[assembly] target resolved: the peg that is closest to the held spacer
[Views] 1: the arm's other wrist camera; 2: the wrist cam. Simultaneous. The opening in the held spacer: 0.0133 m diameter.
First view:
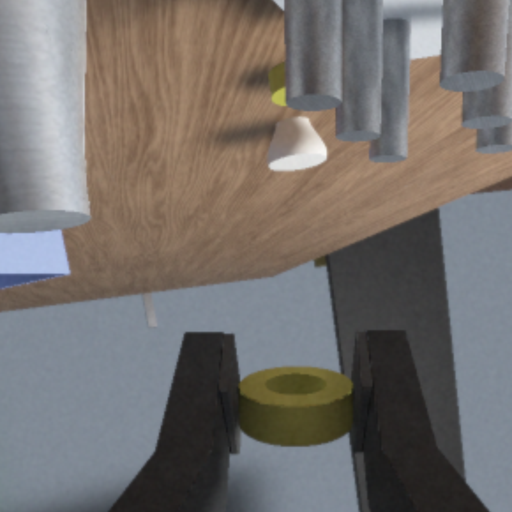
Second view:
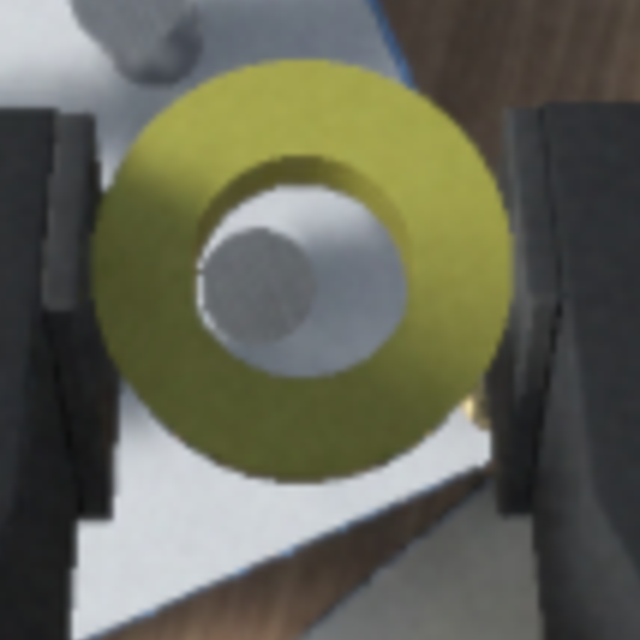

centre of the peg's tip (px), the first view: (313, 103)
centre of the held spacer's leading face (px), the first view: (295, 383)
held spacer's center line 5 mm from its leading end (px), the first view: (296, 405)
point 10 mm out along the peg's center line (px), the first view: (313, 158)
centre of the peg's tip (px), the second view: (257, 286)
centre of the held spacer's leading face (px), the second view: (301, 289)
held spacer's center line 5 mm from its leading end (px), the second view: (302, 276)
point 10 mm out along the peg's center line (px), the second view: (255, 286)
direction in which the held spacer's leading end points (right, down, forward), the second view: [-0.01, 0.12, 0.99]
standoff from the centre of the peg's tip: 55.3 mm
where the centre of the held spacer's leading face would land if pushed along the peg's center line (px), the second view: (301, 287)
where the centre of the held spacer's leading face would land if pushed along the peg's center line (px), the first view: (292, 103)

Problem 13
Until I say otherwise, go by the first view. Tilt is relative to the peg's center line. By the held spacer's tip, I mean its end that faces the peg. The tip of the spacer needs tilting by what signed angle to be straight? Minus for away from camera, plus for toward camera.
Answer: -9.4°

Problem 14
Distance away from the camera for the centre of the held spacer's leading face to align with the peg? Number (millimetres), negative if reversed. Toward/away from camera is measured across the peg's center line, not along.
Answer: 0.2

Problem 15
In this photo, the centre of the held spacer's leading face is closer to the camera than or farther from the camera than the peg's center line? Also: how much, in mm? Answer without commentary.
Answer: 0.2 mm closer

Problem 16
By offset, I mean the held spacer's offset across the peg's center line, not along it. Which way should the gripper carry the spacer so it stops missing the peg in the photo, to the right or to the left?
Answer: It should carry it to the right.

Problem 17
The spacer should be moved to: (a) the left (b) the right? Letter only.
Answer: b

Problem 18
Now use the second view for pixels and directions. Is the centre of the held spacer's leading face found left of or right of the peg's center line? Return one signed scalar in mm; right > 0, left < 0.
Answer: 4.1

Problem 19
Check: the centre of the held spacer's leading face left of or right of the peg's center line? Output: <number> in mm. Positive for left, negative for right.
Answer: -4.1

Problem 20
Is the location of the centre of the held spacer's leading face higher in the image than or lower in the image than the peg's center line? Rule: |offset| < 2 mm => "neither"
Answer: neither
